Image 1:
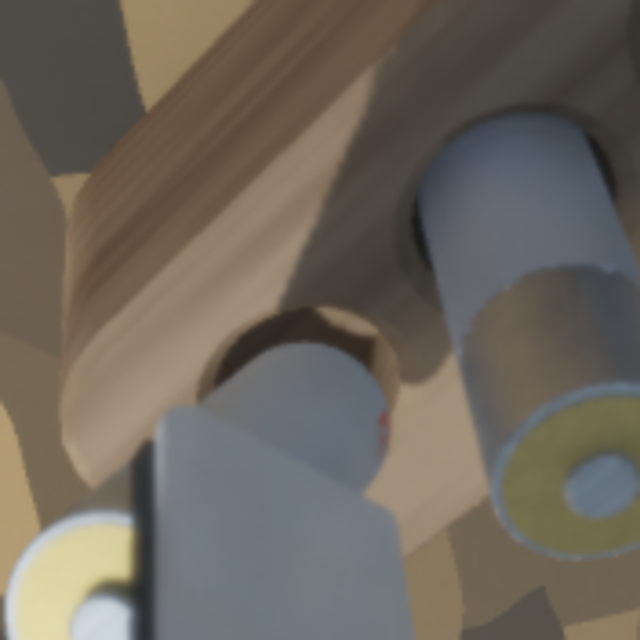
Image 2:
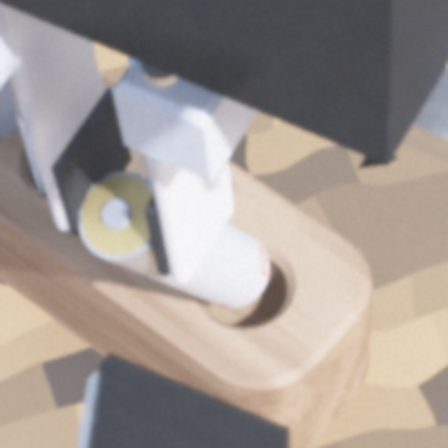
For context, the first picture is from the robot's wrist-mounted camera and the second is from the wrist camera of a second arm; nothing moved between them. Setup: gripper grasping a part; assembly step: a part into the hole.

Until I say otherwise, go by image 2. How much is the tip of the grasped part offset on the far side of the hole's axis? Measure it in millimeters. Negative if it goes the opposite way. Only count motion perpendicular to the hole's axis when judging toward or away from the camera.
-0.7
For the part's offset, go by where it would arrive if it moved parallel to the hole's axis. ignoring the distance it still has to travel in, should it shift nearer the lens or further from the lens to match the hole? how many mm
further from the lens, 0.7 mm
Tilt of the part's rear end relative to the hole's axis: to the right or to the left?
Left
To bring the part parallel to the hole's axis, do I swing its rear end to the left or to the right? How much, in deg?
Right, 20°
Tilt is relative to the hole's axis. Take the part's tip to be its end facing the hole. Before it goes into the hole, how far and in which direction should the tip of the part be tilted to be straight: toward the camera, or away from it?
19° toward the camera
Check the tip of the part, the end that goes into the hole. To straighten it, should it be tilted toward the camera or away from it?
Toward the camera
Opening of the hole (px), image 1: (308, 399)
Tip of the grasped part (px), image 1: (306, 427)
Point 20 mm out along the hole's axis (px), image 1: (327, 540)
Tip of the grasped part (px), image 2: (233, 270)
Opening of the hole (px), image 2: (244, 285)
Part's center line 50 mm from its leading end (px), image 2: (118, 215)
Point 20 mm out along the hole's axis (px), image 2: (239, 227)
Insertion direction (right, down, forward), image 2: [0.02, 0.49, 0.87]
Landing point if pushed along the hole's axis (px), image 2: (235, 289)
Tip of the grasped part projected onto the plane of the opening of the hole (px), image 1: (300, 381)
